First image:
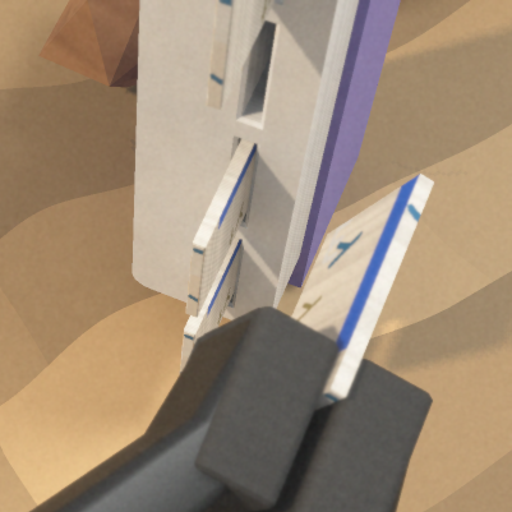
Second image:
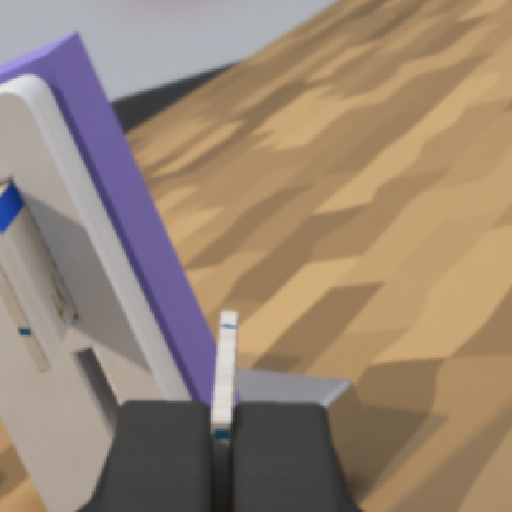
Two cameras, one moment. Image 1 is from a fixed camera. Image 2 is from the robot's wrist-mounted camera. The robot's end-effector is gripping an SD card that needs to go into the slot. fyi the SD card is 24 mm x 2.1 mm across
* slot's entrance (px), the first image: [256, 75]
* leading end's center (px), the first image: [378, 208]
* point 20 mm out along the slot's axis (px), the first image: [203, 186]
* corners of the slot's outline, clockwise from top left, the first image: [253, 19], [275, 26], [259, 126], [240, 119]
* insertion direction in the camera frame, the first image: [0.43, -0.82, 0.37]
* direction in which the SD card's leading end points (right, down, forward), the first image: [0.43, -0.82, 0.37]
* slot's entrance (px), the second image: [114, 417]
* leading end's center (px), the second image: [229, 389]
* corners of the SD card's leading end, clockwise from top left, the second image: [221, 310], [236, 311], [236, 464], [221, 463]
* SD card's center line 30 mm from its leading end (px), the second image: [221, 506]
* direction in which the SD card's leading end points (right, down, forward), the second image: [0.12, -0.29, 0.95]
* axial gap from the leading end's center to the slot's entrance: 17.4 mm
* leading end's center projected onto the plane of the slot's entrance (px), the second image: [232, 340]
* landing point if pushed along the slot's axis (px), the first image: [422, 105]
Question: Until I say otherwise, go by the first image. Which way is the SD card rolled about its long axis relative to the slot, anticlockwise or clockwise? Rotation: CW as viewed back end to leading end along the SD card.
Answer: clockwise
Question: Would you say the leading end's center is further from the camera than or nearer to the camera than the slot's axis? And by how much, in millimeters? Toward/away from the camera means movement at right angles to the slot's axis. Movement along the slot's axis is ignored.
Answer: nearer, 8.4 mm
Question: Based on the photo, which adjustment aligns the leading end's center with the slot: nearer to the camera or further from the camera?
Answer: further
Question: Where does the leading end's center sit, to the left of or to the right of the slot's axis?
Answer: right
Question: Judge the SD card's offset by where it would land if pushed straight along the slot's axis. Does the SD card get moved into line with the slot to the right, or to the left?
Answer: left
